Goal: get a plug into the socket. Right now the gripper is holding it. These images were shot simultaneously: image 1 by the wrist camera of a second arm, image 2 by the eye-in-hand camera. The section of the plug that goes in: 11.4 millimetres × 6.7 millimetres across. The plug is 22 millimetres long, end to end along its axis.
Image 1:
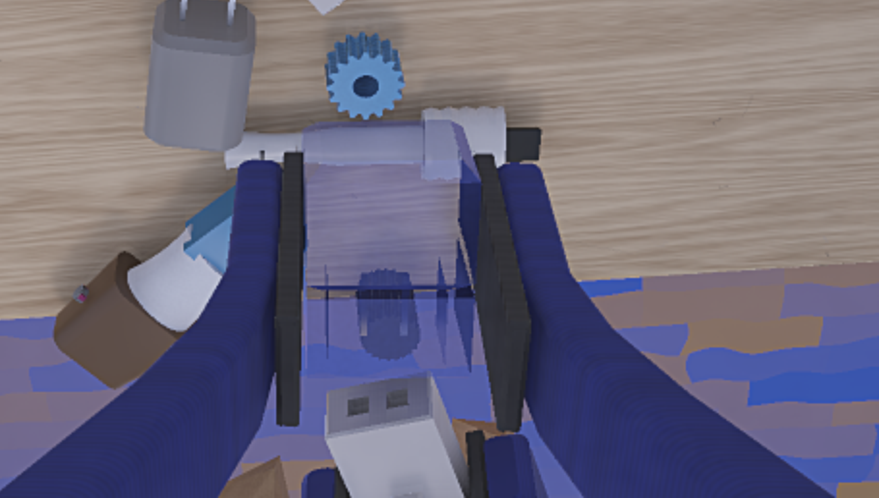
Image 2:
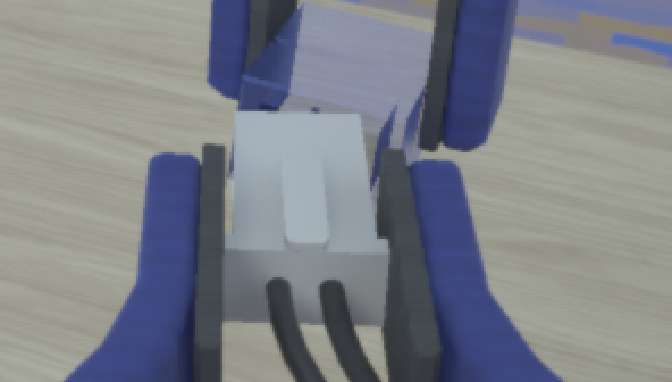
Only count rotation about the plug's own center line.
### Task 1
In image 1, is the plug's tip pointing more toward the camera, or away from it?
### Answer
Toward
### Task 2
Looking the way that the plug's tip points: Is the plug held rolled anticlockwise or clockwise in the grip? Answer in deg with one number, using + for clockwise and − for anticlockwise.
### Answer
0
